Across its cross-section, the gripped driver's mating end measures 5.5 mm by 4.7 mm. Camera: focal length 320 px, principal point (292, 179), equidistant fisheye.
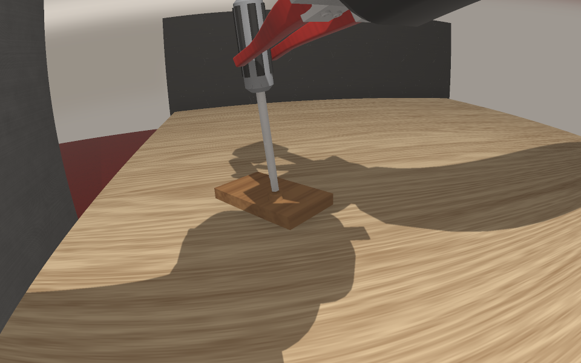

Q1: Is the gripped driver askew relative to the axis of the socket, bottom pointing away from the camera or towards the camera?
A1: away
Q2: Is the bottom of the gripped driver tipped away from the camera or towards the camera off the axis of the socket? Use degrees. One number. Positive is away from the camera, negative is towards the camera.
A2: +5
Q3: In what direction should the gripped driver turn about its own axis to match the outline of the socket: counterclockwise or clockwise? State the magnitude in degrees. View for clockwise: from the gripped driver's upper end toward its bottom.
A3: Can't tell exactly from this view: somewhere between 38 deg clockwise and 20 deg counterclockwise. I'd look again from closer, or from another side.
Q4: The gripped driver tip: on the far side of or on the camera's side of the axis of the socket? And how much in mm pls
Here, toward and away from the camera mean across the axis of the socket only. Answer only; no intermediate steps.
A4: 1.4 mm to the camera's side
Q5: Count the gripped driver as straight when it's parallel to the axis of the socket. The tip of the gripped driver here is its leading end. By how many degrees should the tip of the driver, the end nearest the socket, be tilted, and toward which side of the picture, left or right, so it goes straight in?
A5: 5° to the left
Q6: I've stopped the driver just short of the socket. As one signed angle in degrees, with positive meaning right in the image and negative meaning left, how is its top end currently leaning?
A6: -5°
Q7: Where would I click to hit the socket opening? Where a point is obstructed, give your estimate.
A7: (275, 191)
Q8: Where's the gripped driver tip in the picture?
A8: (275, 190)
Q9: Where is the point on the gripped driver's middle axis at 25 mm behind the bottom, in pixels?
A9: (270, 156)
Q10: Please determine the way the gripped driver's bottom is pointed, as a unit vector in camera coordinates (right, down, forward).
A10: [0.11, 0.89, 0.44]
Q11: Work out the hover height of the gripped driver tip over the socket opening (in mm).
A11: 1.6
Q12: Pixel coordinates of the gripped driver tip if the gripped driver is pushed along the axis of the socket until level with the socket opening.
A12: (275, 192)
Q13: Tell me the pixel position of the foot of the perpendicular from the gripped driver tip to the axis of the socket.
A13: (275, 189)
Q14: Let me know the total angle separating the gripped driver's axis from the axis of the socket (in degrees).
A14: 7
